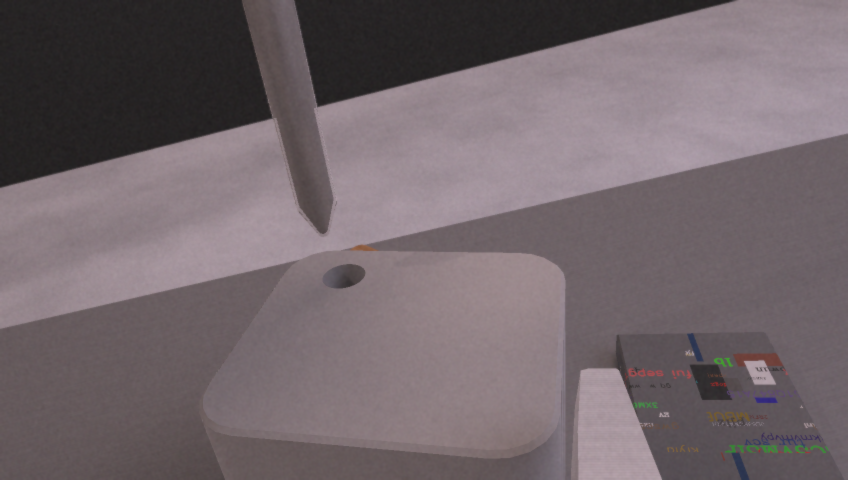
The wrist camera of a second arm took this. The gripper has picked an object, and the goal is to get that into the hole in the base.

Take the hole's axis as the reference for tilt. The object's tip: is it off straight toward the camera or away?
Away, by 6°.

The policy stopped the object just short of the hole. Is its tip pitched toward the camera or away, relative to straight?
Its tip is pitched away from the camera.

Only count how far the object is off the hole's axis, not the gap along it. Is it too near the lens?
Yes

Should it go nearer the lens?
No

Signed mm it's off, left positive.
3 mm
